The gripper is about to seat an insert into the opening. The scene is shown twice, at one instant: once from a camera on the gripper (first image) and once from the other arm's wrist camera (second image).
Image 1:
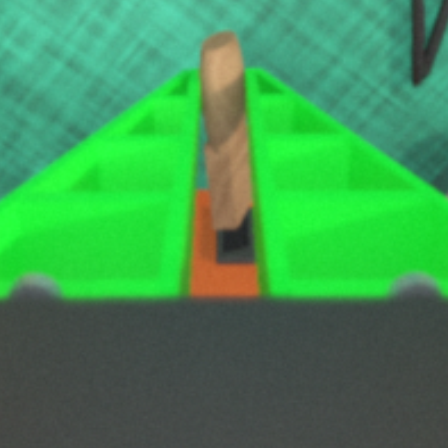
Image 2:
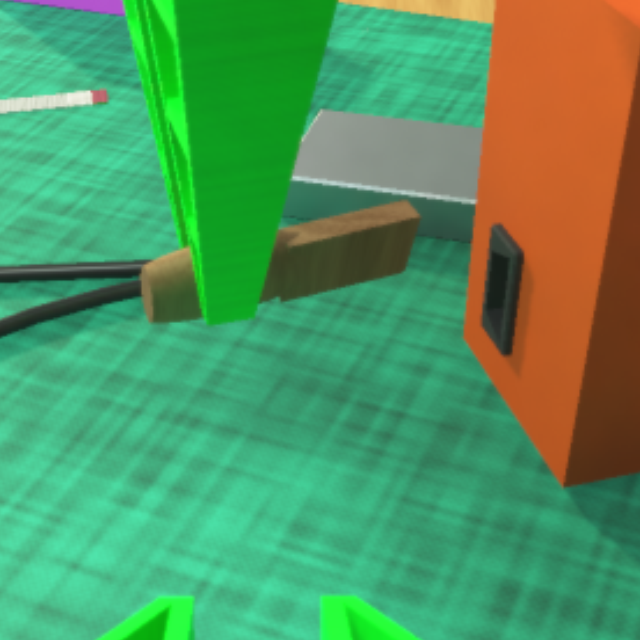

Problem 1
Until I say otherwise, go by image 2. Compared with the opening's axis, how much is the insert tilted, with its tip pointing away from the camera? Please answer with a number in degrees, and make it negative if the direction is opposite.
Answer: +3
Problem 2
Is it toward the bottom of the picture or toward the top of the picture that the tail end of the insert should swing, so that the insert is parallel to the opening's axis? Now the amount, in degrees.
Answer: 4° up
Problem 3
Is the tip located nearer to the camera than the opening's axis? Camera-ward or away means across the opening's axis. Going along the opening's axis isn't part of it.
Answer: Yes
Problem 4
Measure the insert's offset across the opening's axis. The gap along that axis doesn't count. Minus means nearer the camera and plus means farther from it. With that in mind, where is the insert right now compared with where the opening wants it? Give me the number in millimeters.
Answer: -8.3 mm
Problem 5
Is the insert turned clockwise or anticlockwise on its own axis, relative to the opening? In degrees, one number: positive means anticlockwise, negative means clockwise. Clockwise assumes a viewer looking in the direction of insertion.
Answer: -22
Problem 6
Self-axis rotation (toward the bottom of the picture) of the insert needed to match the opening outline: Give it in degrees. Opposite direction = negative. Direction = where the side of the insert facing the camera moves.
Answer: -22
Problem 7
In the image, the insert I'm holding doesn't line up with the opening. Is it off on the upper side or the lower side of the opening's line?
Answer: upper
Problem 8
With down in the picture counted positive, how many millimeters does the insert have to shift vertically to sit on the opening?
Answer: 11.3 mm
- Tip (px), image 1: [235, 212]
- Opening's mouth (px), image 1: [235, 230]
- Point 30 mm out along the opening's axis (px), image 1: [235, 124]
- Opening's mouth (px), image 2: [496, 291]
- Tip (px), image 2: [407, 233]
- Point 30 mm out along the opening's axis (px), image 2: [317, 322]
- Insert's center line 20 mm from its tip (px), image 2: [283, 262]
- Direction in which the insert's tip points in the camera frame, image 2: [0.95, -0.25, 0.21]
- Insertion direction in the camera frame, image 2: [0.97, -0.18, 0.16]
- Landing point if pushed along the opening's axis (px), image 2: [506, 216]
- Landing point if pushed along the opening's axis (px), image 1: [235, 271]
